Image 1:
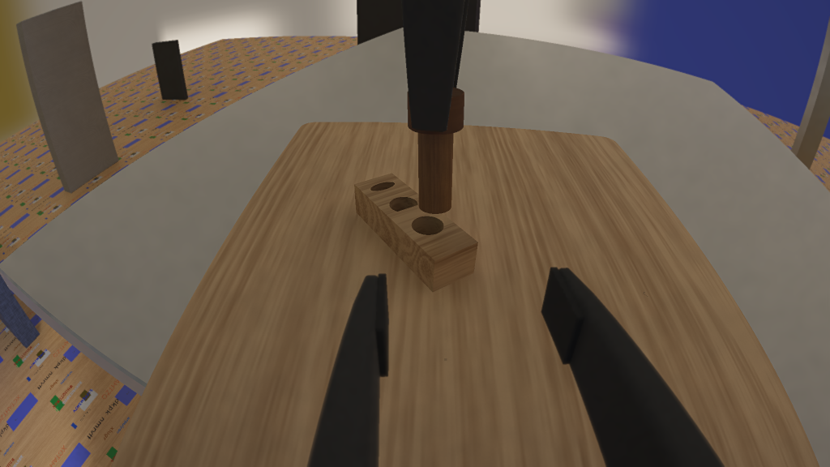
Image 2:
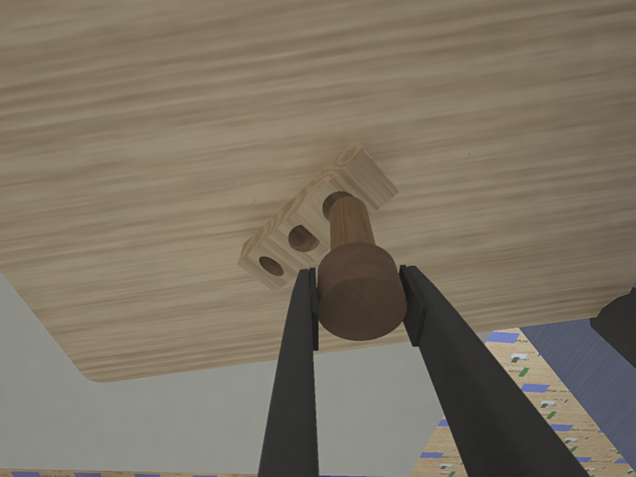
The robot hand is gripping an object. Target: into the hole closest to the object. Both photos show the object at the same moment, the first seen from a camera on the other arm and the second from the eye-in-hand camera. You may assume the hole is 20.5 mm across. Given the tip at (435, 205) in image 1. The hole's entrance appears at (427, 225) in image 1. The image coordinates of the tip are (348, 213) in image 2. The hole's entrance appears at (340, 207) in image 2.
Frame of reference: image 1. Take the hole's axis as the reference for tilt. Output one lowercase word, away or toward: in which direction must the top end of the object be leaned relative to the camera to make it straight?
toward

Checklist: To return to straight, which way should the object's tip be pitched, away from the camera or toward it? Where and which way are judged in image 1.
The tip should be pitched 4° away from the camera.

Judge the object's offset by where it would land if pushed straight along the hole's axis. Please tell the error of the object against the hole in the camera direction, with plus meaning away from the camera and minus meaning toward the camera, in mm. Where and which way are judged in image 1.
-2.8 mm

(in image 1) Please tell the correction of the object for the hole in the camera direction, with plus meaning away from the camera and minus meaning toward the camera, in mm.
+2.8 mm

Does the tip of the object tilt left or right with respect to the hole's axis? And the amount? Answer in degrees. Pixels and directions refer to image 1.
right, 2 degrees

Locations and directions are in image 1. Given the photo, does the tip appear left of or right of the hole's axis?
right
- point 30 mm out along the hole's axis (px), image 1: (429, 183)
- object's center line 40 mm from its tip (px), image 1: (435, 143)
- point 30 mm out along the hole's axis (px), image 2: (346, 233)
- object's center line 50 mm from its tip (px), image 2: (356, 274)
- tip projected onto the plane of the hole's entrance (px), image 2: (344, 201)
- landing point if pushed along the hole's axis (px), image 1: (433, 228)

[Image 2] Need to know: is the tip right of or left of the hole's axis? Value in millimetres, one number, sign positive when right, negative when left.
+3.5

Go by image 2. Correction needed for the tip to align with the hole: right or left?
left
